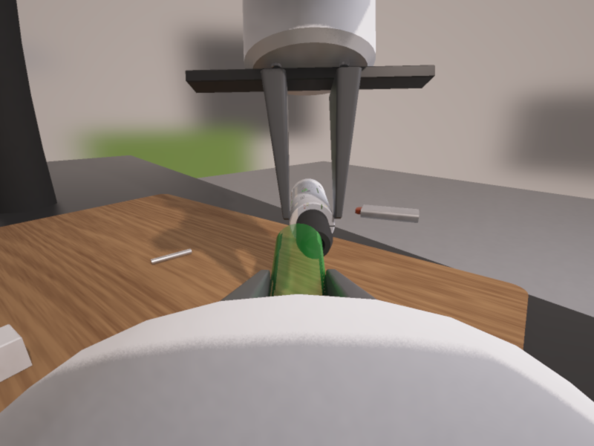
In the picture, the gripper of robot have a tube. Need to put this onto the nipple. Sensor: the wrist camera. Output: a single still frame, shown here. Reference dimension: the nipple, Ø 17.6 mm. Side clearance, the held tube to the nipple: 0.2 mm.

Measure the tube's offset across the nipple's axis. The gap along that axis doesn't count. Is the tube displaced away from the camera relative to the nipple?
No

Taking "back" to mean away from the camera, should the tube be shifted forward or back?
back

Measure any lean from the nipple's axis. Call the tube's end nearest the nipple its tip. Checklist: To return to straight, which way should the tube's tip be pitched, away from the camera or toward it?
The tip should be pitched 9° away from the camera.

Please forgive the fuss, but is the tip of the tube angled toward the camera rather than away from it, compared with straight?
Yes

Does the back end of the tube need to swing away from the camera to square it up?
No

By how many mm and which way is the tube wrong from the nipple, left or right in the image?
7.3 mm left
